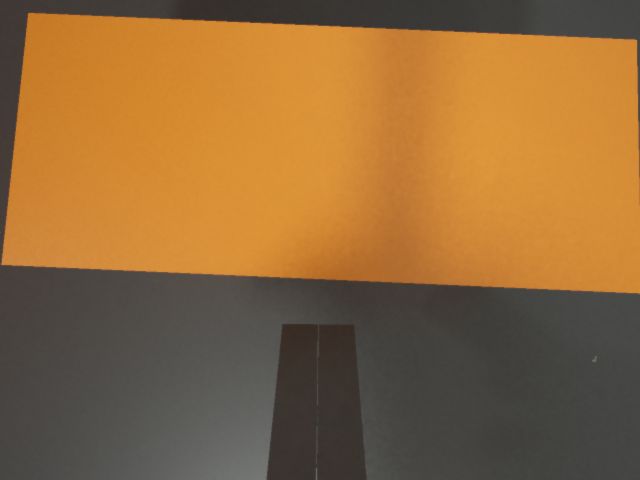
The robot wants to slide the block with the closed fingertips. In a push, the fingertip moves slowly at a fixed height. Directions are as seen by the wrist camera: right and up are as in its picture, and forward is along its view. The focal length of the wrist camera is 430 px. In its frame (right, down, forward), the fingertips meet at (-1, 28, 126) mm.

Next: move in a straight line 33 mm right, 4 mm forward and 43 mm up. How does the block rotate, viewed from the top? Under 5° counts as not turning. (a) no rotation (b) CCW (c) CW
b
